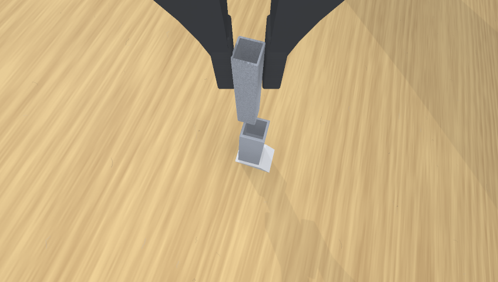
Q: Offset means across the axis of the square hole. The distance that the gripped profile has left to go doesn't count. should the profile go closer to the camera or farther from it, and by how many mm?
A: closer to the camera, 6 mm
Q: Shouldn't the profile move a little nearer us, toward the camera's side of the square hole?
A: Yes
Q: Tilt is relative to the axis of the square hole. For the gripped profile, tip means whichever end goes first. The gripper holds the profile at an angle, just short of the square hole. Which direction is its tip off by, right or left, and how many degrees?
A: Right, 2 degrees
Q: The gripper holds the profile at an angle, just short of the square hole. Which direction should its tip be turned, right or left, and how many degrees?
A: Left, 2 degrees
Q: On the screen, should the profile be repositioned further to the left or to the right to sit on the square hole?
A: It should be repositioned further to the right.
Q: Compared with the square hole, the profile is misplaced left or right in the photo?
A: Left
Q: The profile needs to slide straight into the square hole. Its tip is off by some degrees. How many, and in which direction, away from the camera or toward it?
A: 8 degrees, away from the camera.
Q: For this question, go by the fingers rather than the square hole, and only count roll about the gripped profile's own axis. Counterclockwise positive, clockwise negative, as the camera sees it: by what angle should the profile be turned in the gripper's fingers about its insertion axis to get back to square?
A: 16°
